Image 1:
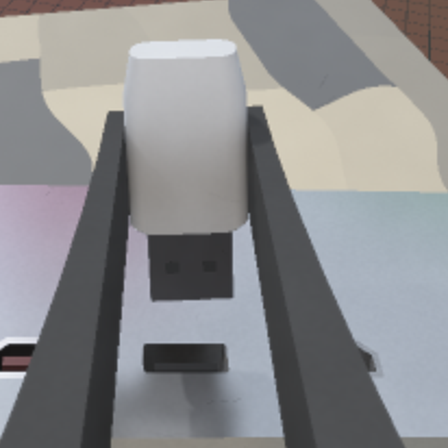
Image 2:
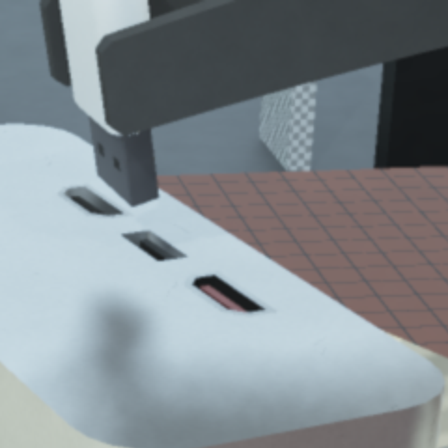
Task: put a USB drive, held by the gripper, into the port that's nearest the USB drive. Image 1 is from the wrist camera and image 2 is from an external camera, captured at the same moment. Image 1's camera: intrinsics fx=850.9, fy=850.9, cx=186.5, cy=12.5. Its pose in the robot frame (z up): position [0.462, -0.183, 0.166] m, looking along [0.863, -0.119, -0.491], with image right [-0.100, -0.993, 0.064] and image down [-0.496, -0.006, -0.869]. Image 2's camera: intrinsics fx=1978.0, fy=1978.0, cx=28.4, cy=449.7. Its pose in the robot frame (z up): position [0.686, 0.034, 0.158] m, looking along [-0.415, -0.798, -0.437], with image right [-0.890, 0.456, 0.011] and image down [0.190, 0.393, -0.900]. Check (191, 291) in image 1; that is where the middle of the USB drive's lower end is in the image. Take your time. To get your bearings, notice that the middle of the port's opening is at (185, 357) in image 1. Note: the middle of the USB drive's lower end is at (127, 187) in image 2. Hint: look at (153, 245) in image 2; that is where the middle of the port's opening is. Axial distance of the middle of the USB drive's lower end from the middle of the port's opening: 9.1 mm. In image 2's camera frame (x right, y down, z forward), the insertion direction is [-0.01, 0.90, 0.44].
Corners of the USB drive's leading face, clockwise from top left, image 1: (151, 284), (231, 280), (233, 299), (150, 303)
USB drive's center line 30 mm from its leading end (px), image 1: (184, 103)
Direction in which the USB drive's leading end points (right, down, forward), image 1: [0.03, 0.95, 0.30]
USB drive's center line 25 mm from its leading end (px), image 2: (106, 24)
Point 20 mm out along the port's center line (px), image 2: (159, 111)
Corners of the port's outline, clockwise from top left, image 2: (118, 234), (149, 229), (189, 257), (158, 261)
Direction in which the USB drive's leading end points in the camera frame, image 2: [0.15, 0.81, 0.57]
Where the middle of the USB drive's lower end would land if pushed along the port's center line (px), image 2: (125, 248)
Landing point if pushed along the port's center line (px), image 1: (187, 334)
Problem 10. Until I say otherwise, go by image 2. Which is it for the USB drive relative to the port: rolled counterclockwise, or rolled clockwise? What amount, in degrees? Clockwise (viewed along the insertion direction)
Clockwise, 2°
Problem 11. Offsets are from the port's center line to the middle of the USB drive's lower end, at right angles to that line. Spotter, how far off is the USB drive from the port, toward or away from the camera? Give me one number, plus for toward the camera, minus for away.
+1.5 mm
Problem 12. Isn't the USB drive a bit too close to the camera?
Yes
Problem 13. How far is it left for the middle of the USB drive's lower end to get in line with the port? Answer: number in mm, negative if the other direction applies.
-4.0
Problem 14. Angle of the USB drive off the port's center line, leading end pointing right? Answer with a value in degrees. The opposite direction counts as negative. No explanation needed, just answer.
8
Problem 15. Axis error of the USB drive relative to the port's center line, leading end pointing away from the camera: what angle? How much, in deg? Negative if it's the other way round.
10
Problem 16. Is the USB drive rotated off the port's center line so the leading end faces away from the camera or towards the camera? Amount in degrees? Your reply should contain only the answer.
Away, 10°
